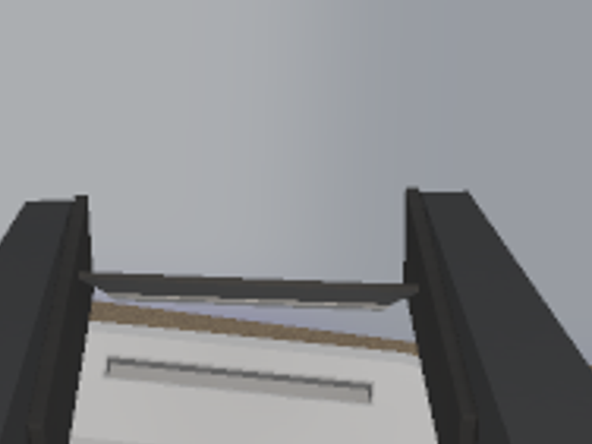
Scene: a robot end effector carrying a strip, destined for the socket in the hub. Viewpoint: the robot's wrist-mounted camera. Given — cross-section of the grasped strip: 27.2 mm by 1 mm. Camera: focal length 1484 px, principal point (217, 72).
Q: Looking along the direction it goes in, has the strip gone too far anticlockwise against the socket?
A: Yes

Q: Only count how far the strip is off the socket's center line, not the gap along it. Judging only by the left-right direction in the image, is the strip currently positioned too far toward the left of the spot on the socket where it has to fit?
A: No

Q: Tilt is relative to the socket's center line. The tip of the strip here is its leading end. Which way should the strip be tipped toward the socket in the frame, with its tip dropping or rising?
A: dropping

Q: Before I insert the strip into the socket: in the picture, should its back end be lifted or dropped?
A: Lifted

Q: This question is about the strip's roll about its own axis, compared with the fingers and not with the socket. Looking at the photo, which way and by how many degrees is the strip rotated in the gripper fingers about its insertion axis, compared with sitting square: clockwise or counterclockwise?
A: clockwise, 3°

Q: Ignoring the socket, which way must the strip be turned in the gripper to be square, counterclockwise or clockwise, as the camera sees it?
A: It must be turned counterclockwise in the gripper.

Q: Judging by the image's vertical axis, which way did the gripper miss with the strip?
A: Up
